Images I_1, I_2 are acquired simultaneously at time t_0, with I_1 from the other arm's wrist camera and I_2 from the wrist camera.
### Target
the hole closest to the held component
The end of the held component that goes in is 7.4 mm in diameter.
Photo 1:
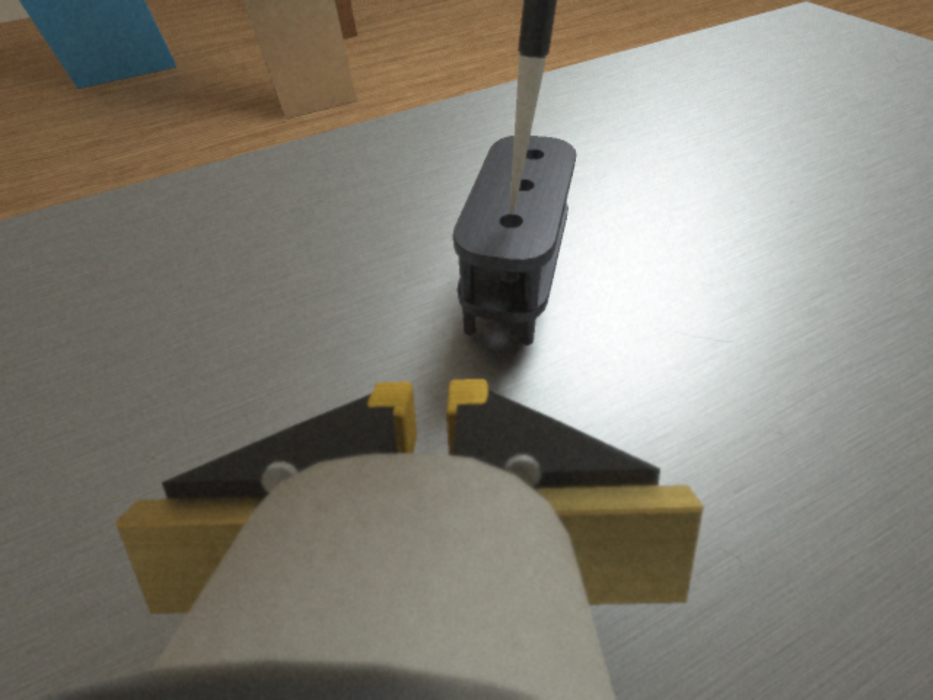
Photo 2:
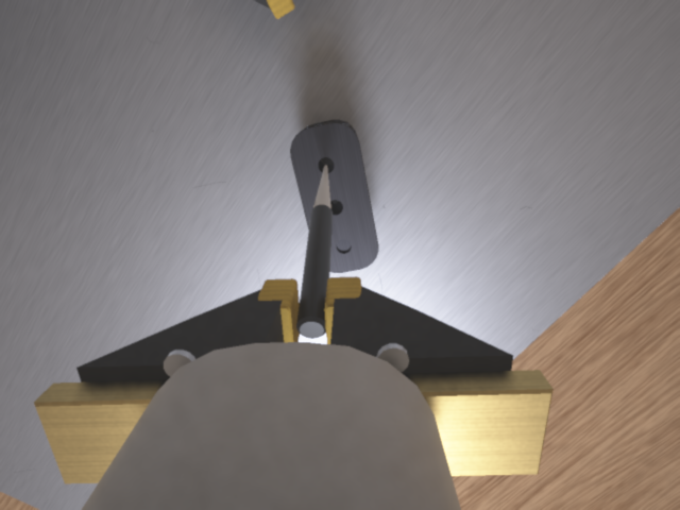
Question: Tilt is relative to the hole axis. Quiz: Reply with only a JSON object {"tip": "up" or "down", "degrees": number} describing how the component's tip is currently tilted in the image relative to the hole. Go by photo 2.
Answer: {"tip": "up", "degrees": 15}
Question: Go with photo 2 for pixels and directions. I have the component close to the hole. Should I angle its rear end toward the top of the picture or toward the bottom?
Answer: Top
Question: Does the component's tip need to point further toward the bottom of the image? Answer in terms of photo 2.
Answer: Yes
